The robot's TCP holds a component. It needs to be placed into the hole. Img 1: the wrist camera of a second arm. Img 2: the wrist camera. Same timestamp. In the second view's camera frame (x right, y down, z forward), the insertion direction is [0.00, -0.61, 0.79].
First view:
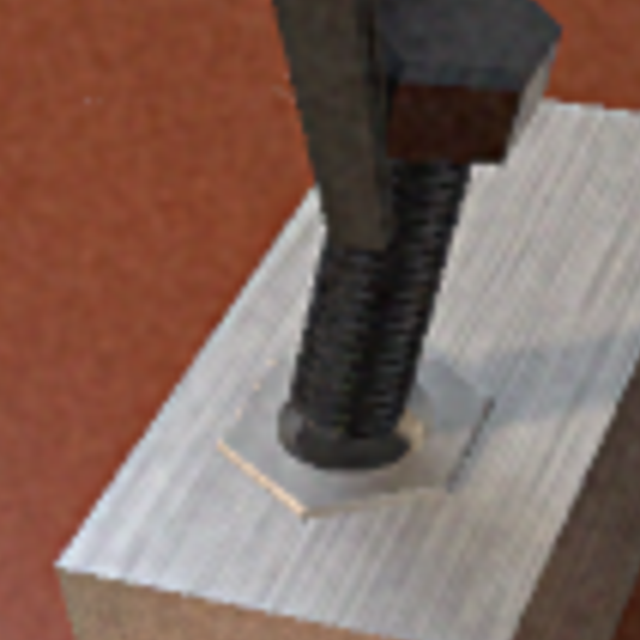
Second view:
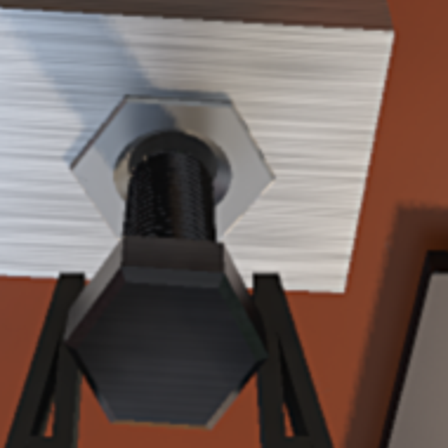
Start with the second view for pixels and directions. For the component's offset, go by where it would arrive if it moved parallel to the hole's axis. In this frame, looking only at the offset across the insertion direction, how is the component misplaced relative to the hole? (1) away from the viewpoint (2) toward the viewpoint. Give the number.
1
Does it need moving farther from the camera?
No.
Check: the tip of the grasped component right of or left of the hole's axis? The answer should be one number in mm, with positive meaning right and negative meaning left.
-0.3
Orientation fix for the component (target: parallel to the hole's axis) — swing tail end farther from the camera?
Yes
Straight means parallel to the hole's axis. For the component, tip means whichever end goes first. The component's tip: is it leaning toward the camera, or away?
away
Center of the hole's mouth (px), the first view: (355,419)
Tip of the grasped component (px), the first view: (347,403)
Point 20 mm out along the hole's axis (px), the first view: (335,254)
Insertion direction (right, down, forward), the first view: [0.07, 0.73, 0.68]
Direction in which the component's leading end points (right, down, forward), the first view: [-0.21, 0.66, 0.72]
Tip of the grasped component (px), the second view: (170,188)
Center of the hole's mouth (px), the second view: (172,176)
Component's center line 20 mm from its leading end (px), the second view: (168,249)
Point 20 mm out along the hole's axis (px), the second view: (172,274)
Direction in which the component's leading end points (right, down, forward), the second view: [0.01, -0.36, 0.93]
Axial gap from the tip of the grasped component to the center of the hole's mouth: 1.7 mm
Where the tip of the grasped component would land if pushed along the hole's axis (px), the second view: (170,181)
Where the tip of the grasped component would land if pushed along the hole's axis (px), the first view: (348,416)
